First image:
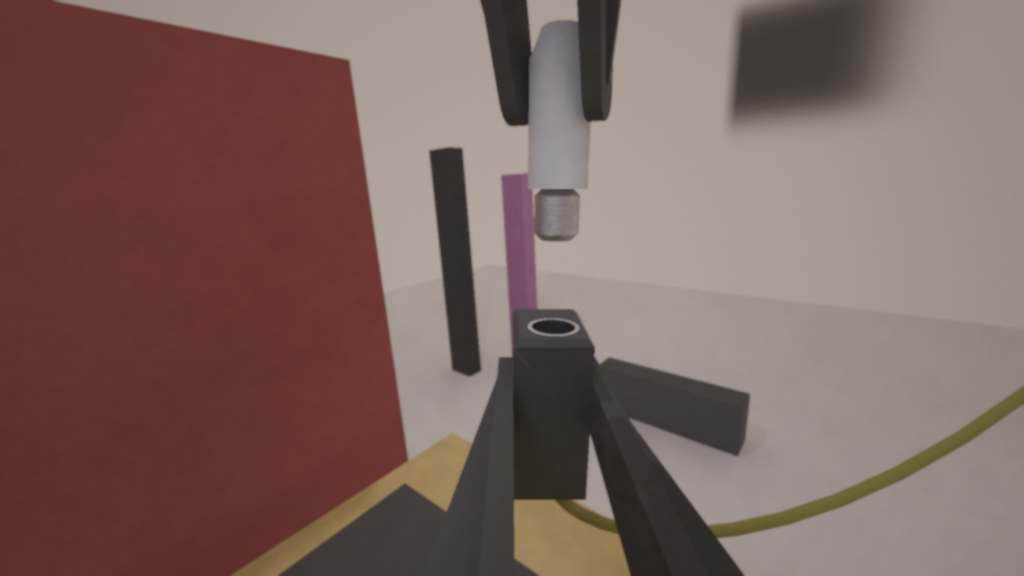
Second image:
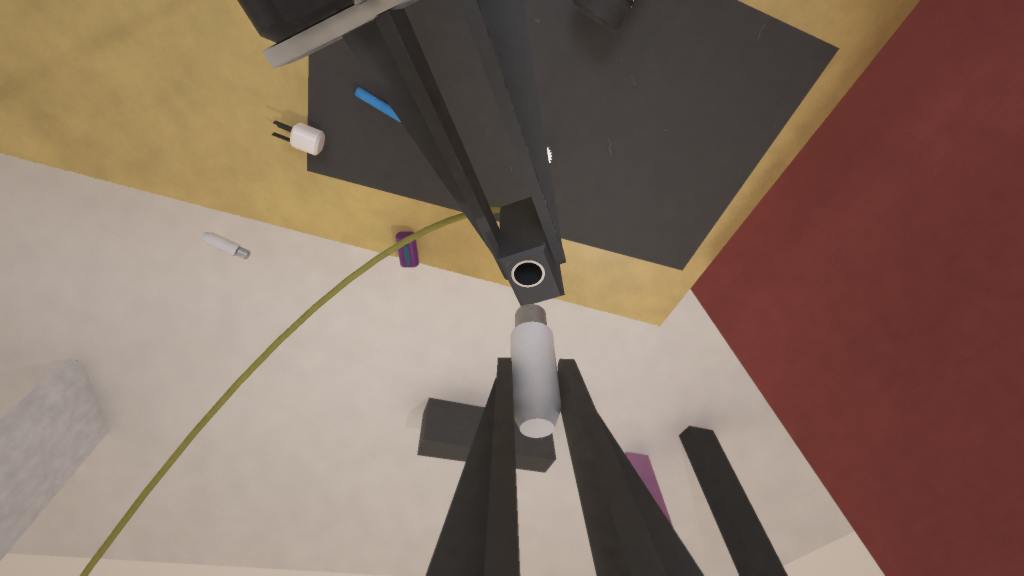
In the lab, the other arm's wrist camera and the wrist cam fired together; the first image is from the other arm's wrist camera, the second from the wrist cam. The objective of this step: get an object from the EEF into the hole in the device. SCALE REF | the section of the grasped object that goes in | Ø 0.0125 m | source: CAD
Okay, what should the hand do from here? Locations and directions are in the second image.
It's lined up and straight, so guide it straight in.
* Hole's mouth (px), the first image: (553, 326)
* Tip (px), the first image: (555, 239)
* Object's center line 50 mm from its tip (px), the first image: (561, 40)
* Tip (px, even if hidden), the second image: (530, 312)
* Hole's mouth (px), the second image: (528, 274)
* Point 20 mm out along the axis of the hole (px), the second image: (529, 302)
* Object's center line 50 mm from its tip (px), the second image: (536, 420)
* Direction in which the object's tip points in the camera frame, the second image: [0.00, -0.63, 0.77]
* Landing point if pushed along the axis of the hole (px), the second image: (528, 274)
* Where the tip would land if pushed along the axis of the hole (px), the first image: (553, 326)
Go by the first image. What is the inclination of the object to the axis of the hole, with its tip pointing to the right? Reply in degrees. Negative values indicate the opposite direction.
0
